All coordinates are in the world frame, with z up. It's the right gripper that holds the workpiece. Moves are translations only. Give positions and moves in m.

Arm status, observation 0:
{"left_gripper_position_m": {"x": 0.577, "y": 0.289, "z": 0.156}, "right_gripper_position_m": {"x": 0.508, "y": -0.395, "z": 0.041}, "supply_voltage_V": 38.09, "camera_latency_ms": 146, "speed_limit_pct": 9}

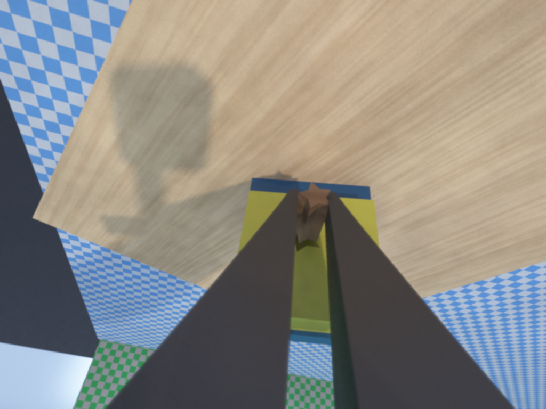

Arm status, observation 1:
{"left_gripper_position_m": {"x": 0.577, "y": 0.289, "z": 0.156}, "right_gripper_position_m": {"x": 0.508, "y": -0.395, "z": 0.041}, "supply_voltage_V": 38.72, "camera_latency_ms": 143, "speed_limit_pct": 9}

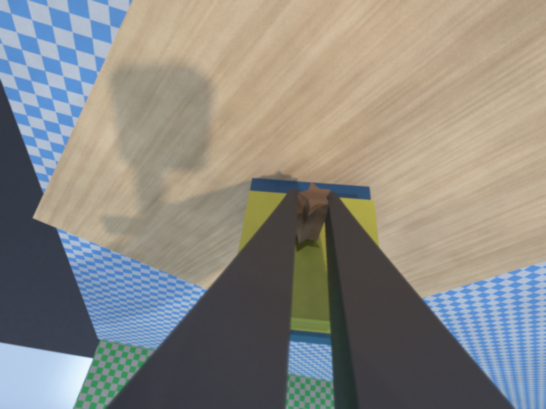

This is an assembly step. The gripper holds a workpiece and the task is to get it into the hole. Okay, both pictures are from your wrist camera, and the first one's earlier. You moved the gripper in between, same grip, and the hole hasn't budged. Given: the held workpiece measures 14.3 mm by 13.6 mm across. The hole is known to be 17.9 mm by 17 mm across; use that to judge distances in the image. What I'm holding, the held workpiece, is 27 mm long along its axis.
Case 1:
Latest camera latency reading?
143 ms
